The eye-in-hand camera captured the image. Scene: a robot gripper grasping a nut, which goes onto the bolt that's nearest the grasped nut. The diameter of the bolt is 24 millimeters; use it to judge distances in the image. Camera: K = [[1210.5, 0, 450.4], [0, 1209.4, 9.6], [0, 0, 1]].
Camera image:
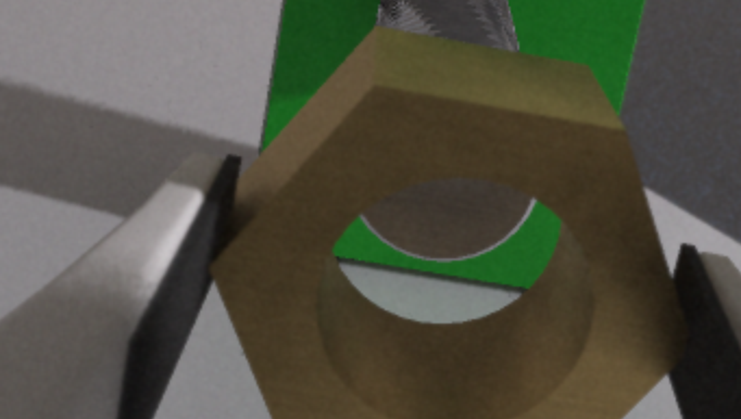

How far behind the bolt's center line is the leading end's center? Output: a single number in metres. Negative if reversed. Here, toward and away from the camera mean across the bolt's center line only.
-0.0001
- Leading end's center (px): (444, 216)
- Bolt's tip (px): (443, 172)
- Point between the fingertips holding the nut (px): (452, 247)
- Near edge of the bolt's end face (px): (443, 83)
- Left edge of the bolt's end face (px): (350, 172)
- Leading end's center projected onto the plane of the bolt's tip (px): (444, 171)
